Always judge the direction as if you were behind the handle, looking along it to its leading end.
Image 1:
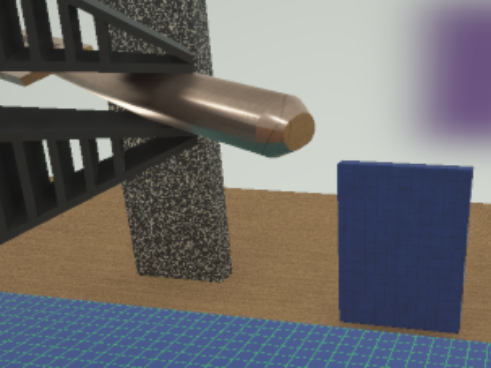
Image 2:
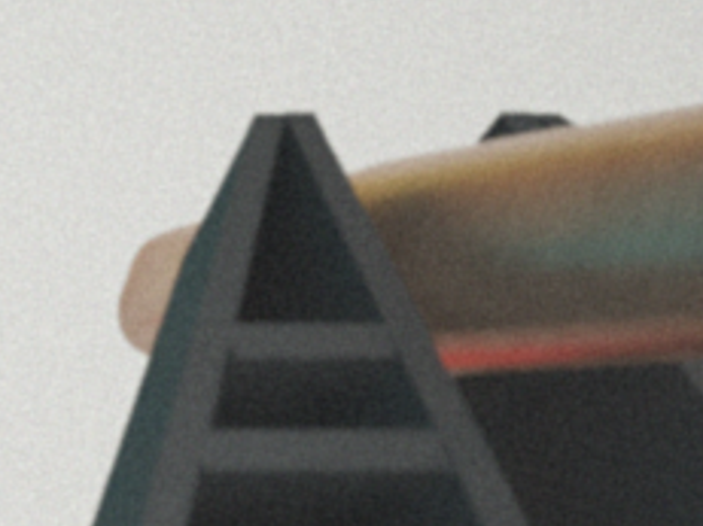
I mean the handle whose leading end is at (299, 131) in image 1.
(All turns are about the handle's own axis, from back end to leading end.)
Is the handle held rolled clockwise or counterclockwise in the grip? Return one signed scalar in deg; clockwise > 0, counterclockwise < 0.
20
